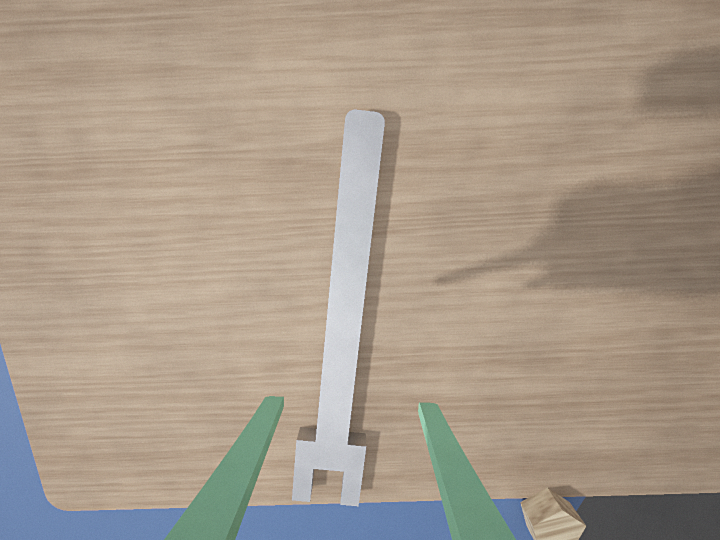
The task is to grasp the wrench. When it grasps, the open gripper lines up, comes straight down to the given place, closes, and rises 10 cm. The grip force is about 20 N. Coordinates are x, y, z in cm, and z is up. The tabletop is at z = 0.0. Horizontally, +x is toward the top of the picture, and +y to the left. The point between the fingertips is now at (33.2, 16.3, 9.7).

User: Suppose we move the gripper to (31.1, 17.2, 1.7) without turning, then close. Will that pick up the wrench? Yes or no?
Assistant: No

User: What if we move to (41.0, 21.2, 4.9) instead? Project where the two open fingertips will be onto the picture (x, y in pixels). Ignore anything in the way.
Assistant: (195, 188) and (303, 193)

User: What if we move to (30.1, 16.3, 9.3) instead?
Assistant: (290, 462) and (413, 467)
